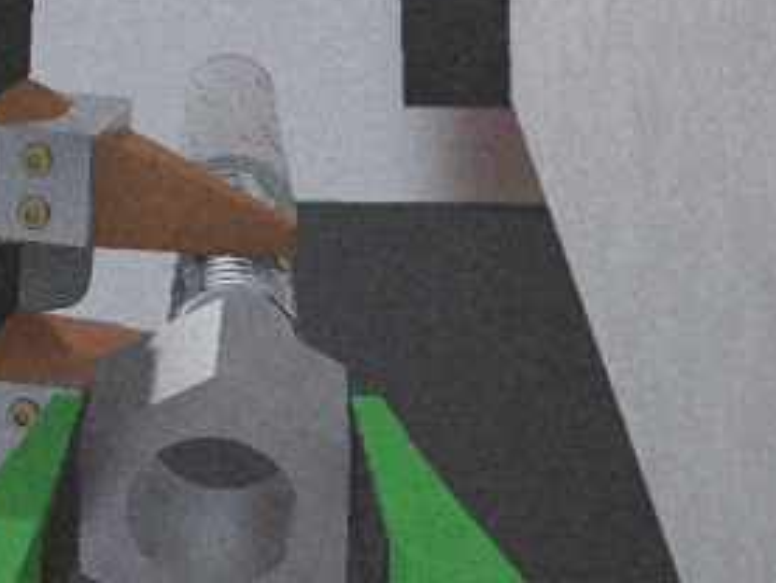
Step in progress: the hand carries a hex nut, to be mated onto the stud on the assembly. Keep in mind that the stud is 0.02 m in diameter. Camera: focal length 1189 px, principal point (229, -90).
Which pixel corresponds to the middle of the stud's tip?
(233, 351)

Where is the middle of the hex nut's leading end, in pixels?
(221, 421)

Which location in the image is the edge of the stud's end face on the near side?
(233, 289)

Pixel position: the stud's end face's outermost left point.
(170, 352)

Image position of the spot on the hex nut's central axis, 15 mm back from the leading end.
(213, 501)

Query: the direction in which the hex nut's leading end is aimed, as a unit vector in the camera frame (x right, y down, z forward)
[0.06, -0.23, 0.97]

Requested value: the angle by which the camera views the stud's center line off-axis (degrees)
24°

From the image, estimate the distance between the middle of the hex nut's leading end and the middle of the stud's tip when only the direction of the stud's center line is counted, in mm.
11.6 mm

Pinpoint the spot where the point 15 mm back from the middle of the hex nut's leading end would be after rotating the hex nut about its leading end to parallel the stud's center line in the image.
(221, 481)

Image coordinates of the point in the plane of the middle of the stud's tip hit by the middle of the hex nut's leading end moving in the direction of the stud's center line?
(222, 382)

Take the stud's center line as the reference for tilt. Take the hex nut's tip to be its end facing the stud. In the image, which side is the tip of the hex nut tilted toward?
Right

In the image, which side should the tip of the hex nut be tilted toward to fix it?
Left

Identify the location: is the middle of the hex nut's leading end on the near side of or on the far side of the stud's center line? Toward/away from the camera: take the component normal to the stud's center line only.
far side

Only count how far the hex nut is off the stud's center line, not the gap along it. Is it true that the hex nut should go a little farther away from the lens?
No

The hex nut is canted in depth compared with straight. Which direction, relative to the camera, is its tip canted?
Toward the camera

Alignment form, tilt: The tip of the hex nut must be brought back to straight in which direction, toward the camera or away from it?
The tip must be brought back 10° away from the camera.

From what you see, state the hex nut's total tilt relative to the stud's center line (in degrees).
11°
